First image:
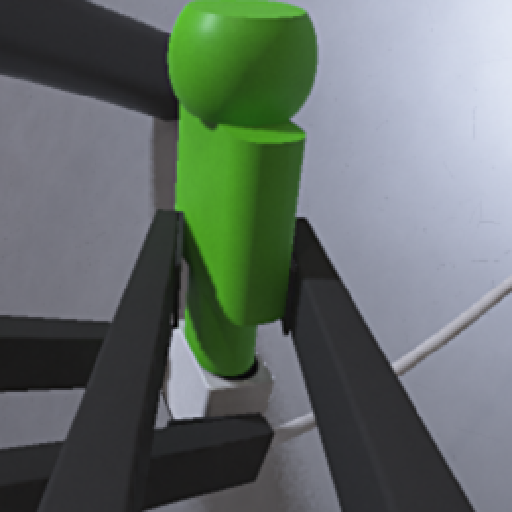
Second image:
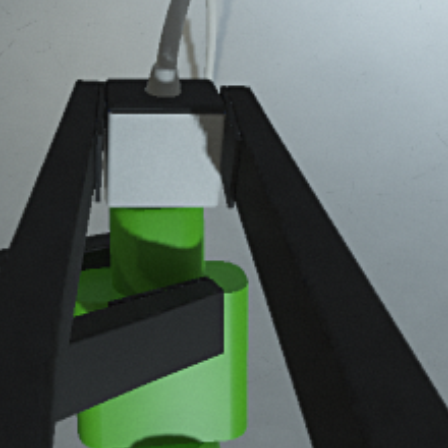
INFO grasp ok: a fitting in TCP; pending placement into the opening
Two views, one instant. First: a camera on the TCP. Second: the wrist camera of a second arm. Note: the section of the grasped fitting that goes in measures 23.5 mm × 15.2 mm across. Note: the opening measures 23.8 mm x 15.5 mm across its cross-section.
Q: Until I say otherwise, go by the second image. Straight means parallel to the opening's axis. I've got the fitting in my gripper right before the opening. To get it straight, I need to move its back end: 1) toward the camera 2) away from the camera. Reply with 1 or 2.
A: 2
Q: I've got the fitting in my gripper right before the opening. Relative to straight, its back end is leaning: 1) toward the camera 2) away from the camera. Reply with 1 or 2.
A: 1
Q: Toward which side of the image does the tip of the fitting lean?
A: Left
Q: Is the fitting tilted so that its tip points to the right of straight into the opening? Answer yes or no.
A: no
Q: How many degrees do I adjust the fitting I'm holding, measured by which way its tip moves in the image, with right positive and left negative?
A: 4°
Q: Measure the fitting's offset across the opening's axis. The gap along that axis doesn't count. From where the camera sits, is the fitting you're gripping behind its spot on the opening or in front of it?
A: In front
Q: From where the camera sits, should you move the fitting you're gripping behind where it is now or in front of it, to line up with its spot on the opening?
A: Behind
